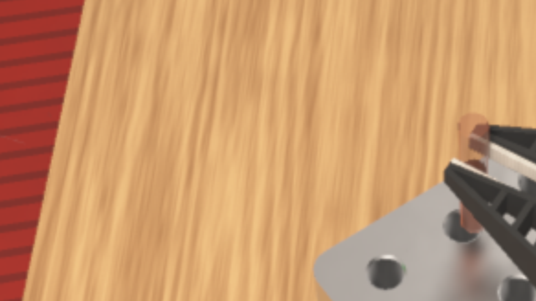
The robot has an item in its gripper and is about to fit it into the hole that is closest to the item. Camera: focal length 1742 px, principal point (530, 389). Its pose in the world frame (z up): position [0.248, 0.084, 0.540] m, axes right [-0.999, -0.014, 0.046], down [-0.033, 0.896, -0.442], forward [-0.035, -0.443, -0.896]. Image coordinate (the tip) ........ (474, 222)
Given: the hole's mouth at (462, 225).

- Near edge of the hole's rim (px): (462, 241)
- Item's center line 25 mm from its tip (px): (473, 177)
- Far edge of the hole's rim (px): (463, 210)
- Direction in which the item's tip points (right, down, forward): [-0.02, 0.40, 0.92]
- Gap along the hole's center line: 6 mm
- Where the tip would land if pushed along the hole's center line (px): (474, 232)
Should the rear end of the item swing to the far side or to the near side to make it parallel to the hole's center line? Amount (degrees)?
2.6° to the far side
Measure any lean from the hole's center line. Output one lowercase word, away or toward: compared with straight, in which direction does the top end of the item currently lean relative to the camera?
toward
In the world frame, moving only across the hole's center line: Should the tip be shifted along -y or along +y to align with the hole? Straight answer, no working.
-y
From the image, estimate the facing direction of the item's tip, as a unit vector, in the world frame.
[-0.02, -0.05, -1.00]
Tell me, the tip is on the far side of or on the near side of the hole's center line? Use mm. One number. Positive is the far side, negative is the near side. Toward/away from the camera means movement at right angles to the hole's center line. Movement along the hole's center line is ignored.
-2
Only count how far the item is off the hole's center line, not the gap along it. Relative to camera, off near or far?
Near
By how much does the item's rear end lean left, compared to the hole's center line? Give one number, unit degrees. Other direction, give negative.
1.2
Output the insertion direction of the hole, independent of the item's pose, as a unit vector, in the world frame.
[0.00, 0.00, -1.00]
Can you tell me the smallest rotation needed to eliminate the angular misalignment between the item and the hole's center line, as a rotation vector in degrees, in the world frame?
[3, -1, 0]
